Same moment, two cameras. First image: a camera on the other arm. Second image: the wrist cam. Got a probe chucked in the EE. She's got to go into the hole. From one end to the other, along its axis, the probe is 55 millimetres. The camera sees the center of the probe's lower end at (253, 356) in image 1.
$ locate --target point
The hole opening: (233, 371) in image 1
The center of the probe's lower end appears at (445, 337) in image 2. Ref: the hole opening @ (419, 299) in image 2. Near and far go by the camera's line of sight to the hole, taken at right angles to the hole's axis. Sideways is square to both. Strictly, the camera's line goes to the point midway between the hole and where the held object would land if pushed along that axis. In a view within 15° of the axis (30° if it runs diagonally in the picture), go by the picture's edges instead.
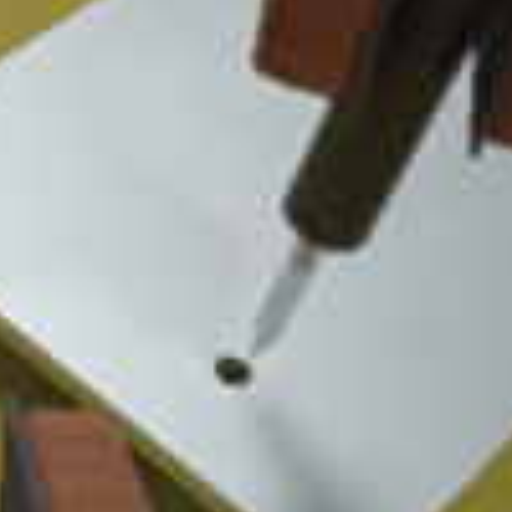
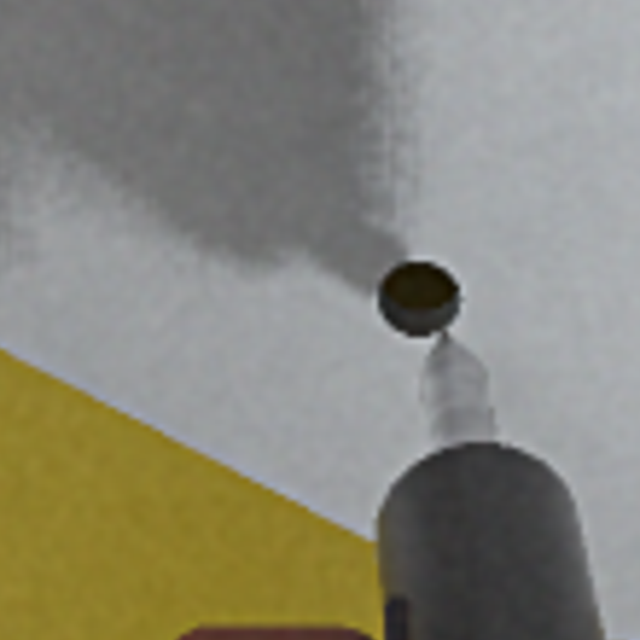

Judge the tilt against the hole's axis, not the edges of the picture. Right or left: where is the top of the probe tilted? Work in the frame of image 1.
right
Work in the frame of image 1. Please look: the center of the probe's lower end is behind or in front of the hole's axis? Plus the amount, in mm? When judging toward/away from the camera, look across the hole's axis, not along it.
In front, 0.2 mm
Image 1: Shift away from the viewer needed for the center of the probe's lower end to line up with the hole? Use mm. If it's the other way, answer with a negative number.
+0.2
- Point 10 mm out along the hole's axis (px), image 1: (264, 288)
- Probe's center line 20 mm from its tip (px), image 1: (342, 185)
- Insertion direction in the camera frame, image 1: [-0.06, 0.62, 0.78]
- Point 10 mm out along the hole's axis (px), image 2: (412, 410)
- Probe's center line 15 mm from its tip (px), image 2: (474, 513)
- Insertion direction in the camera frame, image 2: [-0.02, -0.45, 0.89]
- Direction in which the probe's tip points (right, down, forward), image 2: [-0.11, -0.45, 0.89]
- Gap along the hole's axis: 2.7 mm
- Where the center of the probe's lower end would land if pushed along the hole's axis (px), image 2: (446, 308)
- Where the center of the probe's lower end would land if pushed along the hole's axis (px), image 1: (245, 377)
